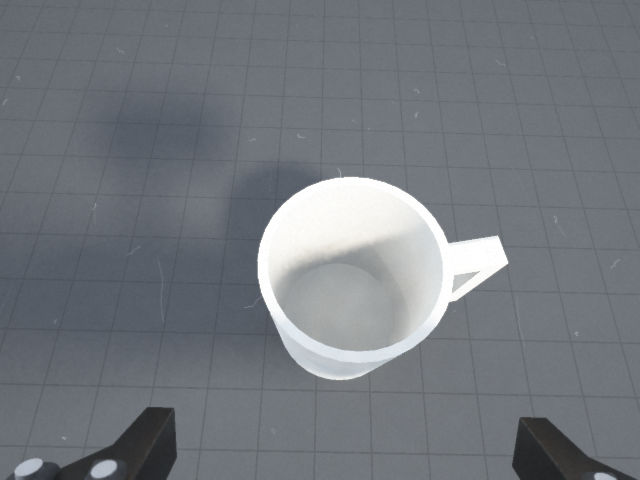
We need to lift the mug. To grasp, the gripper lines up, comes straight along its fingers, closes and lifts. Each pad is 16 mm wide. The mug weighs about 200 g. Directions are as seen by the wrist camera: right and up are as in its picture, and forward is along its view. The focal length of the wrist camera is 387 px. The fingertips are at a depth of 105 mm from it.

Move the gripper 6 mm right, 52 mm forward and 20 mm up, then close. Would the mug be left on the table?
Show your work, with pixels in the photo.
Open fingertips: (237, 320) and (464, 327)
Their height above the table: 66 mm
Way in: clear.
The fingers overlap it by 33 mm from their tips.
Width at the pads: 64 mm
Once gripped, the pads press on it about 20° from head-on.
Weight: about 200 g
Center of mass: (357, 296)
The pads can hold that.
Answer: No

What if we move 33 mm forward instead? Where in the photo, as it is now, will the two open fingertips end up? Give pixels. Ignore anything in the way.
(210, 387) and (469, 394)

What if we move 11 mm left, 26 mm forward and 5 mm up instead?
(171, 380) and (444, 388)
